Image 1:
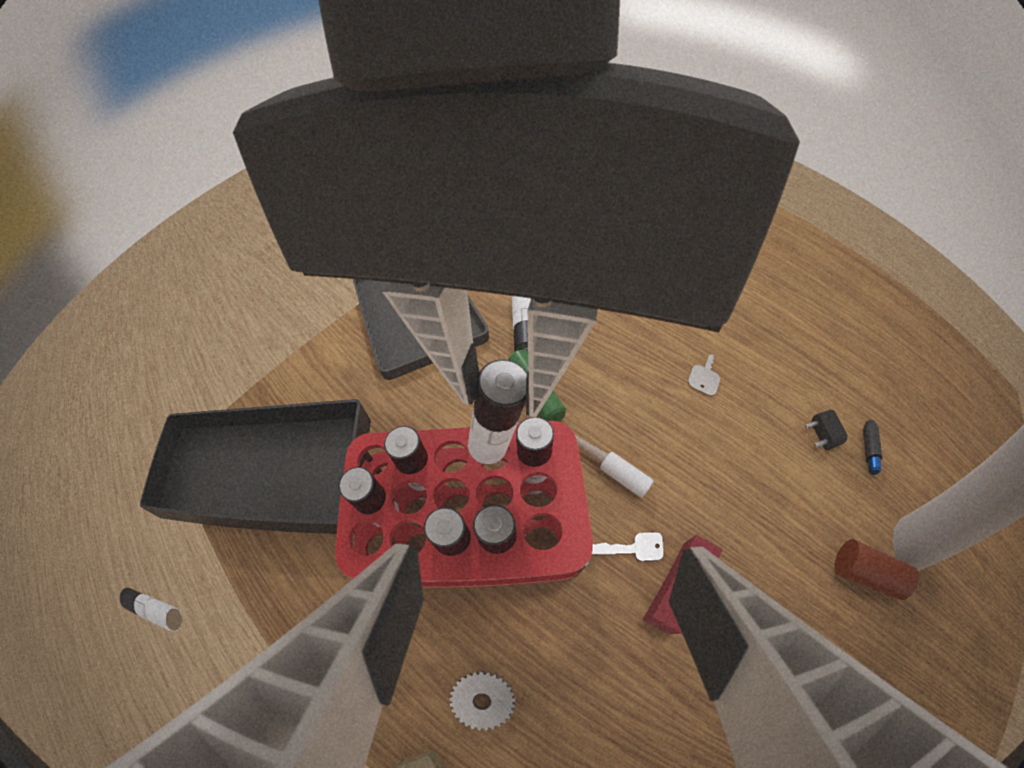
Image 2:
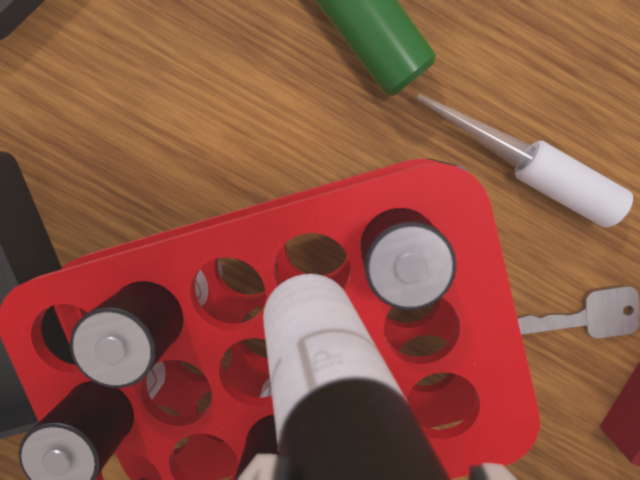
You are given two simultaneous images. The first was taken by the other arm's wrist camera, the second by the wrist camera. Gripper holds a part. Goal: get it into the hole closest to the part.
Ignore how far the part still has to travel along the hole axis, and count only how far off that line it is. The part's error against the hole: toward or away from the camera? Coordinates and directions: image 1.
Toward
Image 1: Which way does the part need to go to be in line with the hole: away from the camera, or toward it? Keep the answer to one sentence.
It needs to go away from the camera.
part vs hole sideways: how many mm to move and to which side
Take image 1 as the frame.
2.1 mm, right
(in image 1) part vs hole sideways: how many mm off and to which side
2.1 mm, left
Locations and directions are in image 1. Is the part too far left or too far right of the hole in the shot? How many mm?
Left, 2.1 mm
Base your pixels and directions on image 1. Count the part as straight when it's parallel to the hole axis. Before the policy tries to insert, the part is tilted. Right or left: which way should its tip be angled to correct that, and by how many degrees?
Right, 9.1 degrees
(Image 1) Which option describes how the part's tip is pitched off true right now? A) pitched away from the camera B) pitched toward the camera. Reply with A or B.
A
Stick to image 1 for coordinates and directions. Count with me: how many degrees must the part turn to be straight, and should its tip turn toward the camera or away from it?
8.0 degrees, toward the camera.
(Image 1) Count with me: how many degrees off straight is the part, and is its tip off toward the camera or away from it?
8.0 degrees, away from the camera.
